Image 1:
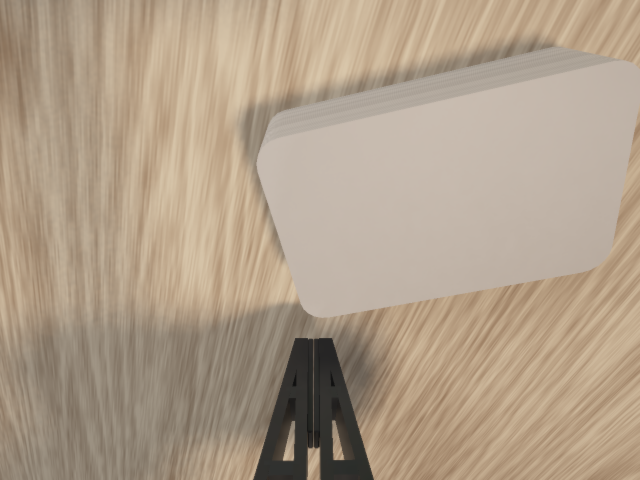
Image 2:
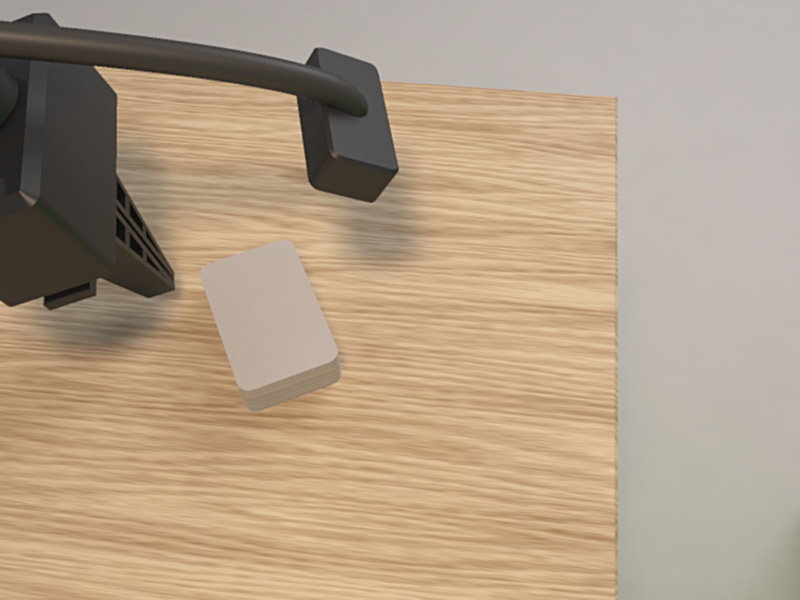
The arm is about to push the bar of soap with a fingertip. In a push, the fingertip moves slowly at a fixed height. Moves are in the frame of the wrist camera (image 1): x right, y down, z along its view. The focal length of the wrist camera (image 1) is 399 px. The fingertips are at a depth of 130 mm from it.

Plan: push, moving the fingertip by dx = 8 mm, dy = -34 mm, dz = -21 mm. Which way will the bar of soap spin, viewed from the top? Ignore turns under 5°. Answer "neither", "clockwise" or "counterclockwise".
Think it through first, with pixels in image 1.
The push goes from [313, 349] to [342, 247].
In image 1, it goes mostly up.
The center of mass is at [433, 191]. Projected to the push's height, it's at [436, 196].
The push's line passes left of the center of mass.
Pushing up, left of the center of mass, turns it clockwise.
Answer: clockwise

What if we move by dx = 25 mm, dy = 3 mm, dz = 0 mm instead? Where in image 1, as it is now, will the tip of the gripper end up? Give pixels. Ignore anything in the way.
[389, 359]
